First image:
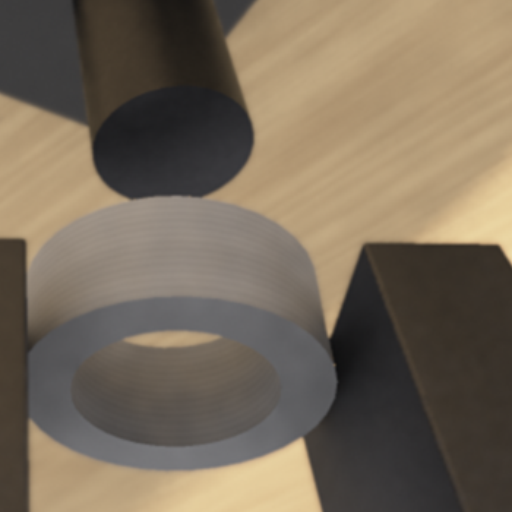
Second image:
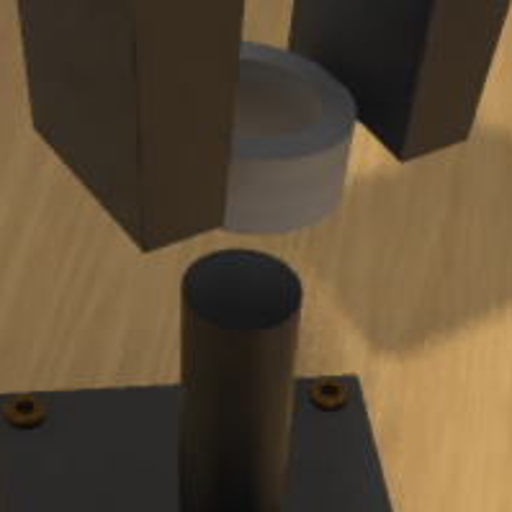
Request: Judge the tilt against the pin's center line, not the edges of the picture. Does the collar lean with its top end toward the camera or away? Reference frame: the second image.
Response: away
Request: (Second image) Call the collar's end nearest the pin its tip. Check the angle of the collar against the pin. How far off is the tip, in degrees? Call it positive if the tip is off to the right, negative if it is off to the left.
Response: -4°
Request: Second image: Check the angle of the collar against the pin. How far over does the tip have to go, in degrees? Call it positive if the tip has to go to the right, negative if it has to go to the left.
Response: +4°
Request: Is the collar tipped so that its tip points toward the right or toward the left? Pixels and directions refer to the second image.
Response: Its tip points toward the left.
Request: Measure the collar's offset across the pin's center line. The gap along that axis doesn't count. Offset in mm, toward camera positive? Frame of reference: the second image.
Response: -3.7 mm
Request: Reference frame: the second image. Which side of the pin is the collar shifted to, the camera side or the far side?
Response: The far side, 3.7 mm.
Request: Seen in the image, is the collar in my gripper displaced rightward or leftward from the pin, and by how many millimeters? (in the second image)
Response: Leftward, 0.8 mm
